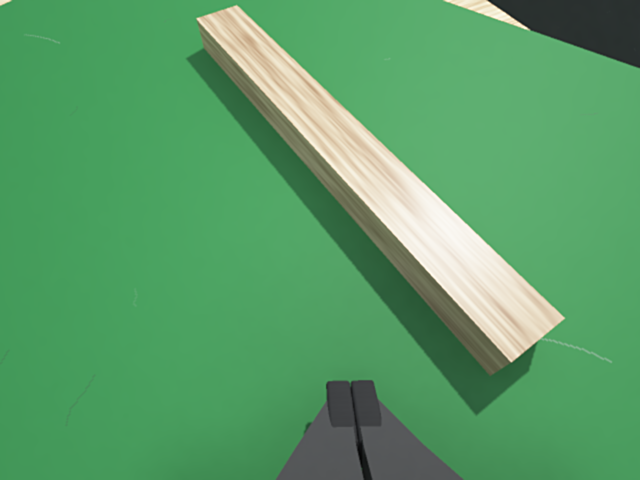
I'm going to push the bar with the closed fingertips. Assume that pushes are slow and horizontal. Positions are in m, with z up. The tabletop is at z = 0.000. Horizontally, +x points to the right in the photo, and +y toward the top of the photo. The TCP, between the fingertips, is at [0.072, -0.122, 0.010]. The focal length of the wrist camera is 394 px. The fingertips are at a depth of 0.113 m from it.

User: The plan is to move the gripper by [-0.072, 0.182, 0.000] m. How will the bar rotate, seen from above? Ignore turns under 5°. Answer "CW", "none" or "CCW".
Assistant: none

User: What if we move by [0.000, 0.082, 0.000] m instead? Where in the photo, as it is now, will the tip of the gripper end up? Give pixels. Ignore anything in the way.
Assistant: [341, 175]

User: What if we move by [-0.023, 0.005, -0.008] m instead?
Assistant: [272, 379]

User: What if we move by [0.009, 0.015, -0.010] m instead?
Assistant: [373, 349]
